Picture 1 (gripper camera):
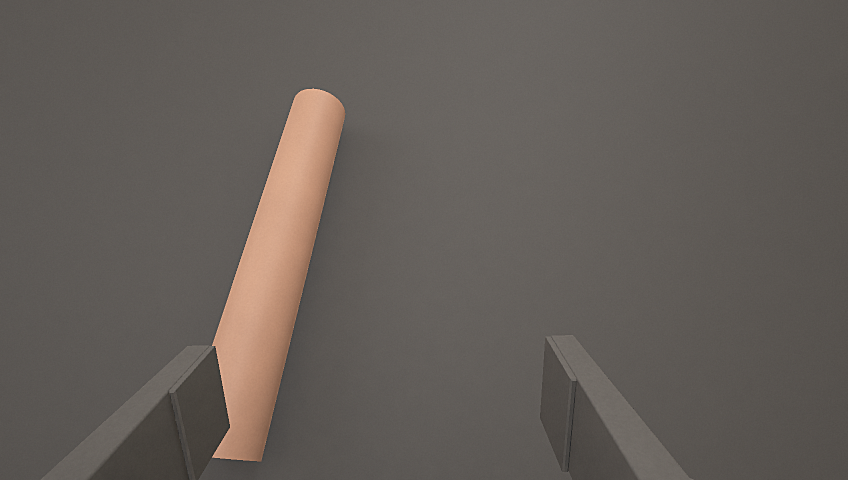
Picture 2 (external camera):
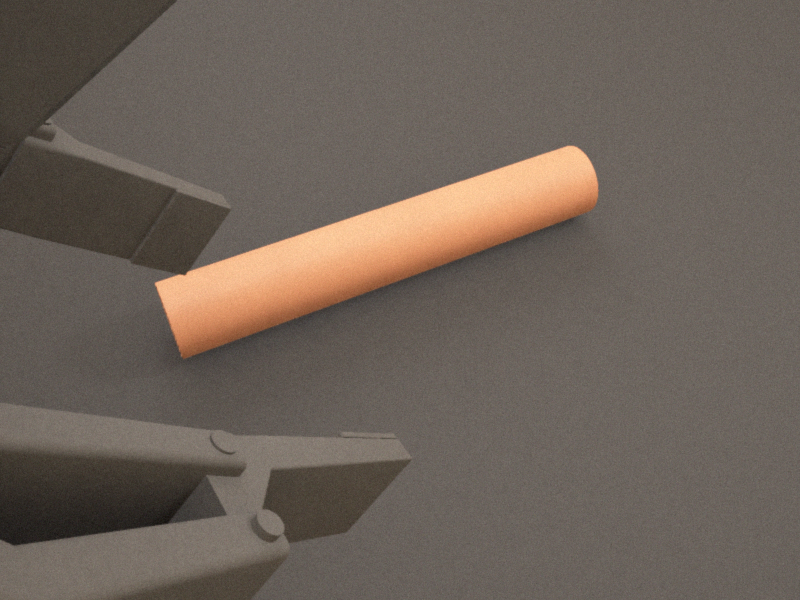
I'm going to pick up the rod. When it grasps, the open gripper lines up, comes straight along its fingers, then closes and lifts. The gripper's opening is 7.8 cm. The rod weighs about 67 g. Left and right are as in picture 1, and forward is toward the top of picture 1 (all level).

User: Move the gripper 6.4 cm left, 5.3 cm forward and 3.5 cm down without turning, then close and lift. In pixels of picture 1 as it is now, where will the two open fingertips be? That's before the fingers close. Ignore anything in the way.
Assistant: (126, 257) and (332, 252)

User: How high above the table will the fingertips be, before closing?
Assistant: 1.9 cm

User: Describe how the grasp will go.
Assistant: It's held firmly, and lifts cleanly.
